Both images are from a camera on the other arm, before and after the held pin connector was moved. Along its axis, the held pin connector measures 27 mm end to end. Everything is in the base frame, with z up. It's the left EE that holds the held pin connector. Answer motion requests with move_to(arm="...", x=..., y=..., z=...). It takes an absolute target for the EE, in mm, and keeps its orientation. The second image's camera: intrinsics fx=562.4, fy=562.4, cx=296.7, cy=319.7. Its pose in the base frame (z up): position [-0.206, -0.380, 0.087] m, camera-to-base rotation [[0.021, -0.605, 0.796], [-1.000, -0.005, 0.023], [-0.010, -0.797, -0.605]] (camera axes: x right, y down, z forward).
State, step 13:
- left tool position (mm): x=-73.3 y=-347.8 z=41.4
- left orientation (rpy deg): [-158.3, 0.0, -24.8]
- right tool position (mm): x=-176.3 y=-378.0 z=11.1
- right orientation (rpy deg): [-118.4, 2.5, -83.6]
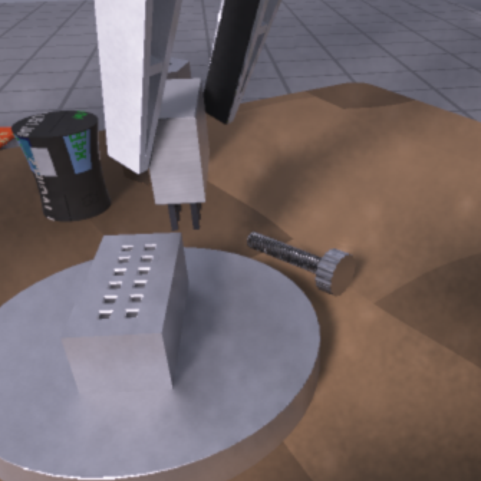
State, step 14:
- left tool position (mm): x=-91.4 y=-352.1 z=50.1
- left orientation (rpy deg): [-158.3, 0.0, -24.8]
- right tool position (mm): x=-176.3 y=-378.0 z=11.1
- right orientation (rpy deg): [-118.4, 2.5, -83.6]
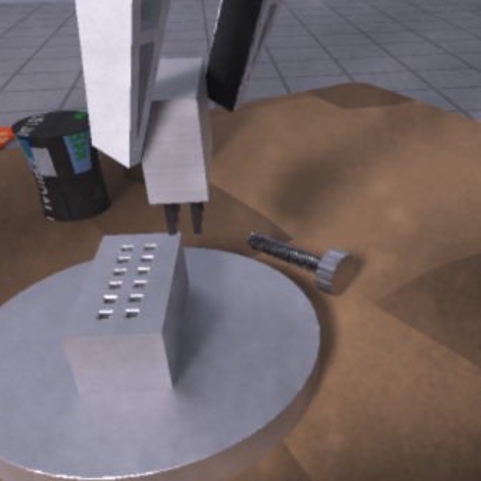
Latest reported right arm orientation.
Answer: [-118.4, 2.5, -83.6]

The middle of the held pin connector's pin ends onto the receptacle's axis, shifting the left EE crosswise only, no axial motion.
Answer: move_to(arm="left", x=-107.5, y=-341.1, z=50.1)
